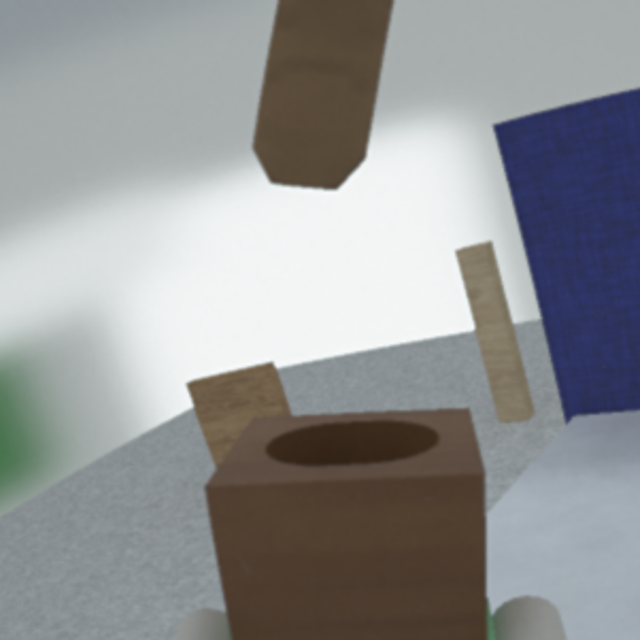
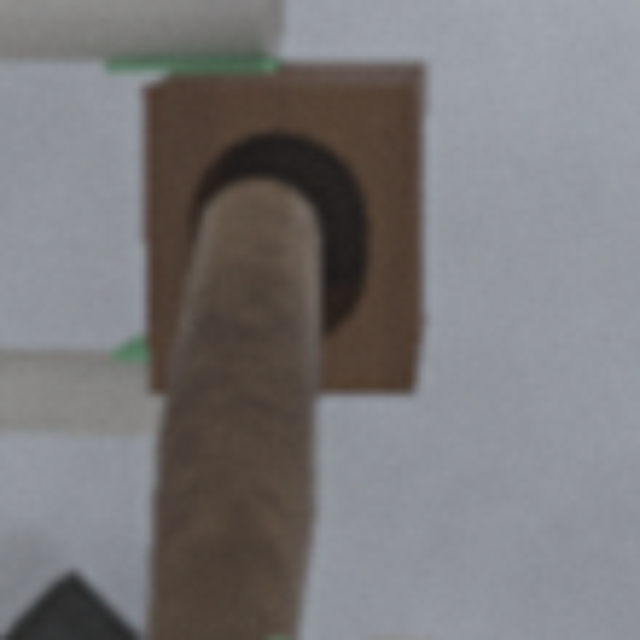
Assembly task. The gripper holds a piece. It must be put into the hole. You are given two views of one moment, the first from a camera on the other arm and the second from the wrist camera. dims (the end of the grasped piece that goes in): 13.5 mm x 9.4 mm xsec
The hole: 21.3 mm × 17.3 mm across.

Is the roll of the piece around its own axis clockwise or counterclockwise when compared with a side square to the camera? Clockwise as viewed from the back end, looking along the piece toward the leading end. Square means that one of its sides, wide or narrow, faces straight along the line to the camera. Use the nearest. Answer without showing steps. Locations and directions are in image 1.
Clockwise
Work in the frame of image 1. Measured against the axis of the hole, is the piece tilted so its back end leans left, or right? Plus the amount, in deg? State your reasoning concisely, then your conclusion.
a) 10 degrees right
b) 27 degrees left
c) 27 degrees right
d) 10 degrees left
Leading end at [304, 187]
20 mm back along its center line: [331, 25]
If it were straight, that would be at [300, 22]
The difference has a component of 30.9 px right
At about 8.71 px/mm, that's 30.9 / 8.71 = 3.5 mm
Its back end leans asin(3.5 / 20) = 10° that way, so its leading end points left
So: a
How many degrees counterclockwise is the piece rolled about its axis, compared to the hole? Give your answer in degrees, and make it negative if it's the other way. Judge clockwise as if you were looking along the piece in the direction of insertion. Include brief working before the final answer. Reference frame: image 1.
Across its leading end, its midline runs from [269, 184] to [338, 190]
Matched to the hole, that would run from [270, 184] to [338, 190]
So it's rolled about 2° counterclockwise
So: 2
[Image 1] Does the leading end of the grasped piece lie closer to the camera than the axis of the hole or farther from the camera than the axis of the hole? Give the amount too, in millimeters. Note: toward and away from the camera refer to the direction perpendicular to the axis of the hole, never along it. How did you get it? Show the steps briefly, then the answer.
Leading end at [304, 187], hole at [351, 441]
Gap along the axis ≈ 30.6 mm
Pushed straight in, it lands at [319, 438]
Its miss has a component of 5.6 px farther from the camera
Scale that way ≈ 2.43 px/mm
Offset = 5.6 / 2.43 = 2.3 mm
So: 2.3 mm farther
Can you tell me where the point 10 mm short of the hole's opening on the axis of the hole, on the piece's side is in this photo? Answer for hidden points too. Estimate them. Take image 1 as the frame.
[346, 360]
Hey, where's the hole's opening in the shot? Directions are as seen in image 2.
[278, 242]
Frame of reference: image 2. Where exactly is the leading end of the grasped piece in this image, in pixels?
[262, 246]
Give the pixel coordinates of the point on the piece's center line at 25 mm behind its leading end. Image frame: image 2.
[249, 358]
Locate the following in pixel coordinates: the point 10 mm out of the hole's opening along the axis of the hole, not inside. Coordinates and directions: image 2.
[267, 258]
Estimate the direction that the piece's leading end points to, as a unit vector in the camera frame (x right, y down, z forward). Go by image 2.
[-0.11, -0.39, 0.92]
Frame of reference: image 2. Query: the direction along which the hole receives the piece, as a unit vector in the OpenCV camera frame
[-0.05, -0.22, 0.97]
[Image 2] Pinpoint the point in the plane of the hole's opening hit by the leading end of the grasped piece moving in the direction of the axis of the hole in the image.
[296, 199]
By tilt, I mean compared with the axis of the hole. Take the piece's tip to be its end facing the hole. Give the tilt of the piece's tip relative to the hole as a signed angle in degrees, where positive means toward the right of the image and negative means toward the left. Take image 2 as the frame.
-4°
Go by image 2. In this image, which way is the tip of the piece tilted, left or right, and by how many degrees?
Left, 4 degrees
